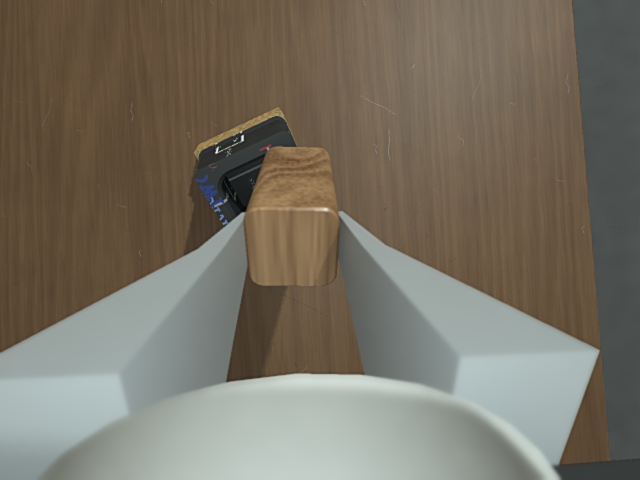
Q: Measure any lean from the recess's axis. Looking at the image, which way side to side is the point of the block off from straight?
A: Right
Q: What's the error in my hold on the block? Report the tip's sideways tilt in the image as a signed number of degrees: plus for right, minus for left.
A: 10°
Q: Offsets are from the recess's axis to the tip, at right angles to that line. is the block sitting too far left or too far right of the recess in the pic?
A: too far right
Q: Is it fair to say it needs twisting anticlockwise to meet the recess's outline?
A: Yes
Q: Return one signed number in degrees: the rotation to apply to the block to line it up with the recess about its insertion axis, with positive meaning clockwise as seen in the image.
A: -24
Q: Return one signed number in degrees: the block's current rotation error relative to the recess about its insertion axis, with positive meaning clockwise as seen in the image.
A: 24
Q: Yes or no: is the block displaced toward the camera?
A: Yes
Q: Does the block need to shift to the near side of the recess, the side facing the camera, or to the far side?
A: far
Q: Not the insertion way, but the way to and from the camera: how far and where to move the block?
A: 10.8 mm farther from the camera
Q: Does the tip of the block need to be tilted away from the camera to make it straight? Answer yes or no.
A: yes
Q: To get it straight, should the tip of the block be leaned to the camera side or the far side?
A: Lean it 2° to the far side.
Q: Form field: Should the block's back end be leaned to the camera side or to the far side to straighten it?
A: The back end should be leaned 2° to the camera side.
